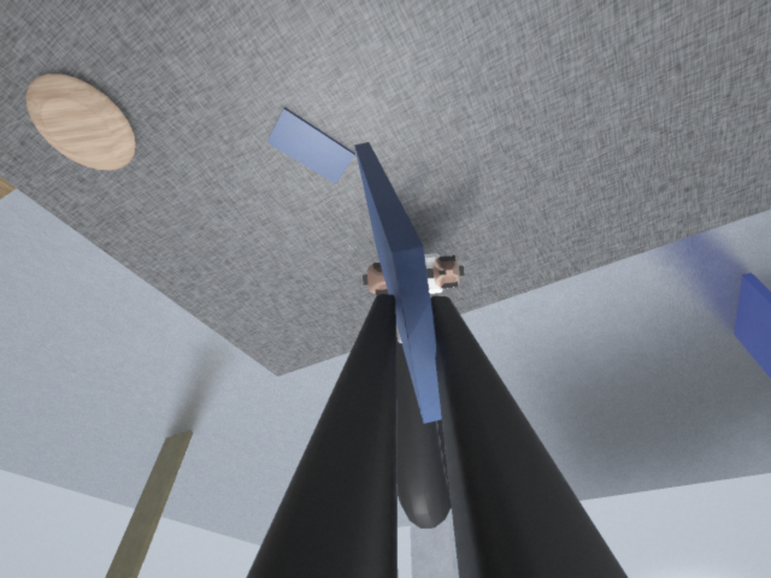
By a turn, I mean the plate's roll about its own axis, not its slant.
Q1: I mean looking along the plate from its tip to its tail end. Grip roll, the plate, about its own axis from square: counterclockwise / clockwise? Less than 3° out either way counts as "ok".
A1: clockwise

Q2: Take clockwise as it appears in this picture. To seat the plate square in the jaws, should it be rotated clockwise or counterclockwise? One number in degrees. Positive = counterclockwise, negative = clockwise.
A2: -12

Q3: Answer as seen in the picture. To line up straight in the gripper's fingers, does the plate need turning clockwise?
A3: yes

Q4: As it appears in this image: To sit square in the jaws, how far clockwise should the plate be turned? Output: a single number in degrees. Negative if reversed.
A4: 12
